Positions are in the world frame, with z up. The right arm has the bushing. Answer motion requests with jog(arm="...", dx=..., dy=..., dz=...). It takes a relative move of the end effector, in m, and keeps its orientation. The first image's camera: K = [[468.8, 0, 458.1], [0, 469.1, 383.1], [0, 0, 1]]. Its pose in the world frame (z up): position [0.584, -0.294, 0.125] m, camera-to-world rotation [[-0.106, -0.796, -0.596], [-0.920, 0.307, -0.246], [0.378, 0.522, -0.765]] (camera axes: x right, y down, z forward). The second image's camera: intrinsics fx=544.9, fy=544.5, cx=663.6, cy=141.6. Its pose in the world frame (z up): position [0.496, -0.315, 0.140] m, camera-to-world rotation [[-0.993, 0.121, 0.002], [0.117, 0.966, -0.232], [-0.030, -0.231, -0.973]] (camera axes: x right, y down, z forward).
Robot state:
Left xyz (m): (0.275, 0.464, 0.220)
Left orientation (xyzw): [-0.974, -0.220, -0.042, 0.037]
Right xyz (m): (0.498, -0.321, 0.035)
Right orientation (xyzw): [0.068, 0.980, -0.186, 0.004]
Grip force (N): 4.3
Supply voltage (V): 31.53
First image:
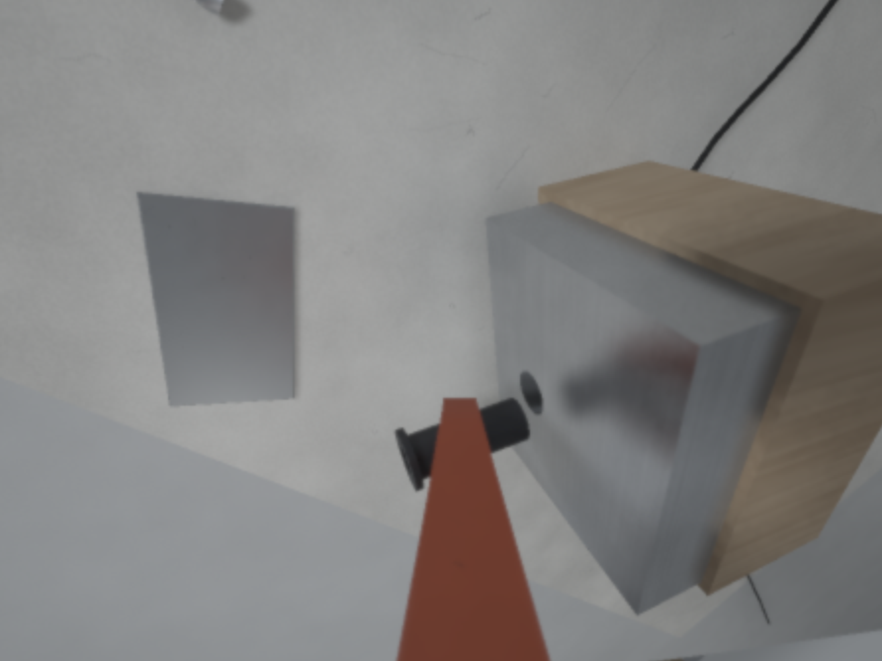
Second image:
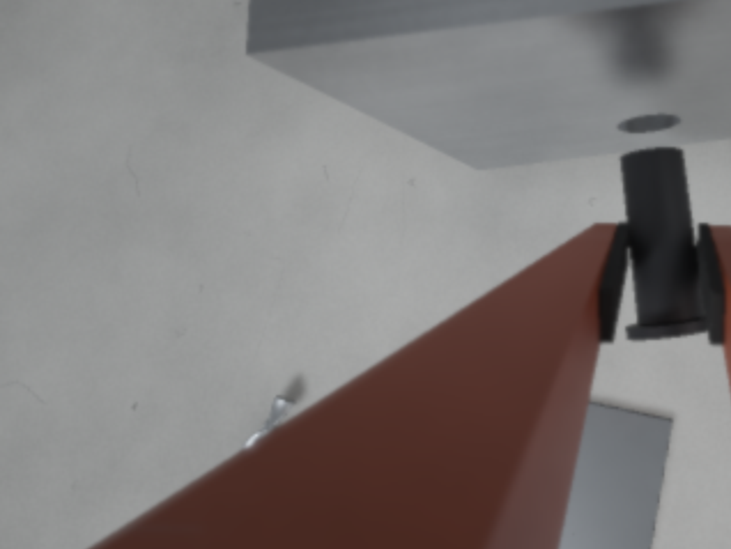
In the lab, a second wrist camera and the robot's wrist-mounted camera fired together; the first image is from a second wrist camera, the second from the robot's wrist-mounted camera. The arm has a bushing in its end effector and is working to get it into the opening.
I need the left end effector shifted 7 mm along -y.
jog(arm="left", dx=0.000, dy=-0.007, dz=0.000)

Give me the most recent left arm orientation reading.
[-0.974, -0.220, -0.042, 0.037]
